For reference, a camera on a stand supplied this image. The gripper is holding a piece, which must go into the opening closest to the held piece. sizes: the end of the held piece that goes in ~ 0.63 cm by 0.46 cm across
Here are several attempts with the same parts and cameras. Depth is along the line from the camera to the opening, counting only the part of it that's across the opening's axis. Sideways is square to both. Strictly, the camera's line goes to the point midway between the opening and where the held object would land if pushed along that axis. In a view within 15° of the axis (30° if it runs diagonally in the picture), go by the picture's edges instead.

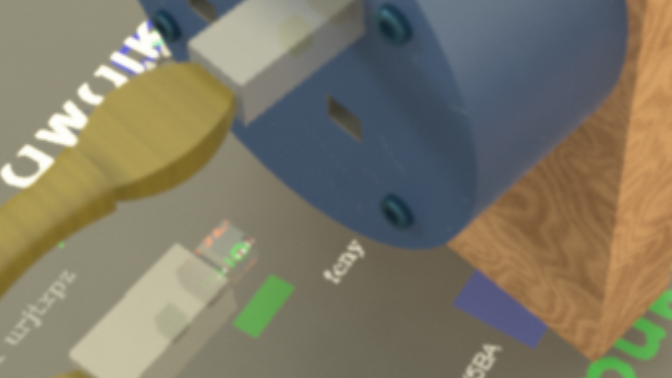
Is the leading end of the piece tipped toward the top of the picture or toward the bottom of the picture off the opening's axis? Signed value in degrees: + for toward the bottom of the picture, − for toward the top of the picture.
-7

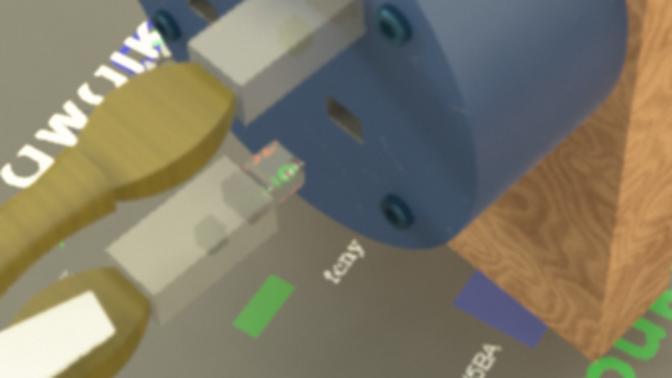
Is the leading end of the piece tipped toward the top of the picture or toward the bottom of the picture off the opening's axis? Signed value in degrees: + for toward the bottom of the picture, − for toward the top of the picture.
0
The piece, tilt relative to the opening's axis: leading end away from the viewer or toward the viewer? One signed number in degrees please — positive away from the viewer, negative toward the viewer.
0

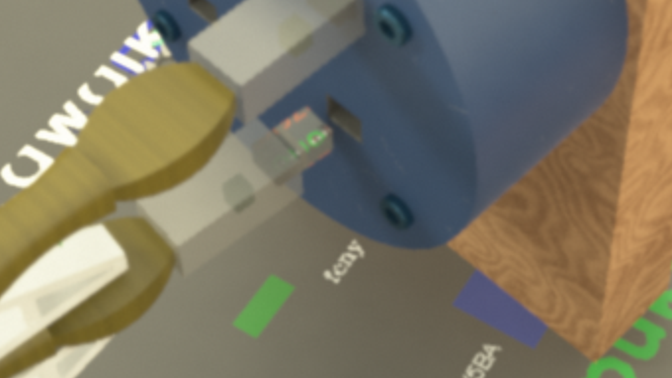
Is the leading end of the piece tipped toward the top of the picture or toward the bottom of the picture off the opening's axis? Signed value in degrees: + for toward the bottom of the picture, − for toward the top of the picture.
4
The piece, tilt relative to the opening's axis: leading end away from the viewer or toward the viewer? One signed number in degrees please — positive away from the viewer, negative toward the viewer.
-3
